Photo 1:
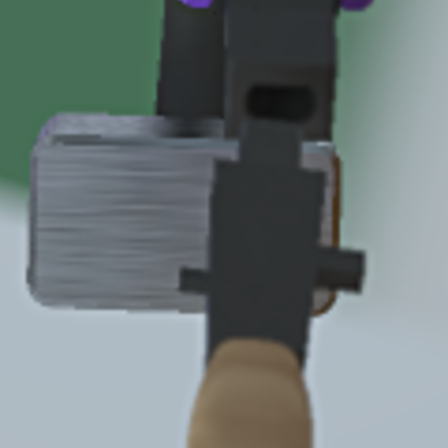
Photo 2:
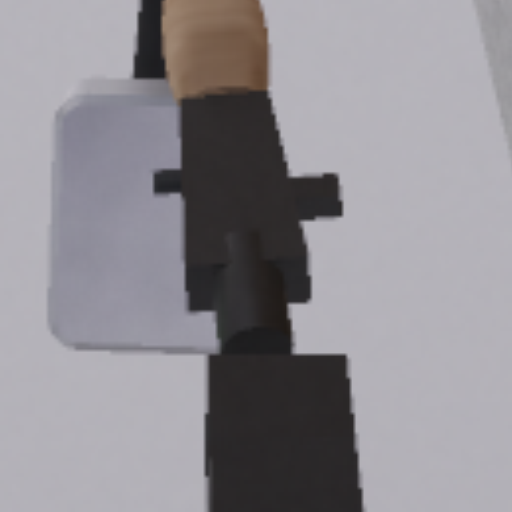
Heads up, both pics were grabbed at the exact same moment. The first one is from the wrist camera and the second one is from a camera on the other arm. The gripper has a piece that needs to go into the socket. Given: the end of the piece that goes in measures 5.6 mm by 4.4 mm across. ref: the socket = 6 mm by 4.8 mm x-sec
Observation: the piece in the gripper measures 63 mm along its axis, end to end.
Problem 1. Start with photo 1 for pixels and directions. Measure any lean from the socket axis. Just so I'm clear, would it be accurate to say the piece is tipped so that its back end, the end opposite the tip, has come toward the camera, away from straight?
No
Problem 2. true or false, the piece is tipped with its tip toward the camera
true
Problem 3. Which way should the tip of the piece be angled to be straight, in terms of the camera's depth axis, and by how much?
Away from the camera, 2°
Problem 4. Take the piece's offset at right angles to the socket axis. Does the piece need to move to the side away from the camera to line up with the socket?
Yes
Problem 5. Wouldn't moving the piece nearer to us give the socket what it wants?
No
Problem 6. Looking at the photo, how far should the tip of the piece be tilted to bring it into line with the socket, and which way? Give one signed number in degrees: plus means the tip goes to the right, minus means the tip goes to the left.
-4°
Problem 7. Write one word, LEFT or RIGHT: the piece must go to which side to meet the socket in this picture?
RIGHT
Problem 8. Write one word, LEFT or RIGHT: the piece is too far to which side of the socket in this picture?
LEFT
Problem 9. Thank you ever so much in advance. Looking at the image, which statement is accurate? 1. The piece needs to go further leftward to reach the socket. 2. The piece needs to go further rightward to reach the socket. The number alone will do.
2
